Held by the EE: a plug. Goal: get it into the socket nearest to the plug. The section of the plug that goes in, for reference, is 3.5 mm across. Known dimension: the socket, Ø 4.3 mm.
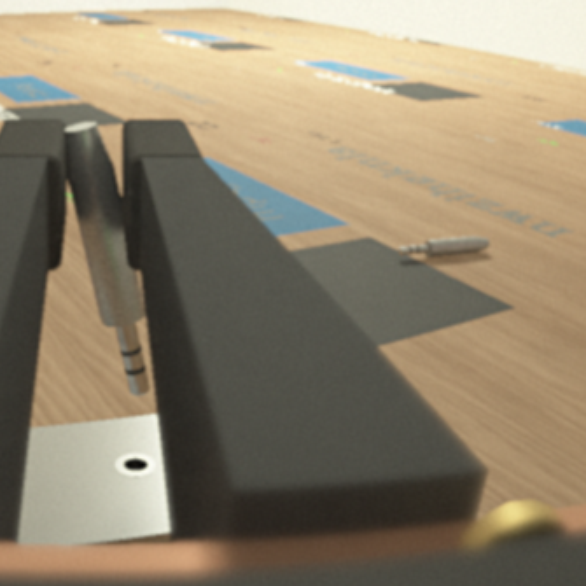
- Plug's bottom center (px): (140, 392)
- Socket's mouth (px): (135, 464)
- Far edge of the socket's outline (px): (135, 457)
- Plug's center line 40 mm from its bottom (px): (88, 160)
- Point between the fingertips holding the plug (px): (94, 168)
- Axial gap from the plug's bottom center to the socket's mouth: 13.2 mm
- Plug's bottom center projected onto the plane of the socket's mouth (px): (138, 458)
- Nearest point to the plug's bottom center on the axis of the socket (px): (137, 397)

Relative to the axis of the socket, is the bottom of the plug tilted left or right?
Right

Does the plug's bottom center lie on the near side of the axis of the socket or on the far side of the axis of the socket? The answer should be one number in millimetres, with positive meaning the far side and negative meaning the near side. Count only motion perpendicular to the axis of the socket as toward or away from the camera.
2.0

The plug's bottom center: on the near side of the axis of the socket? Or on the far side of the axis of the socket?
Far side
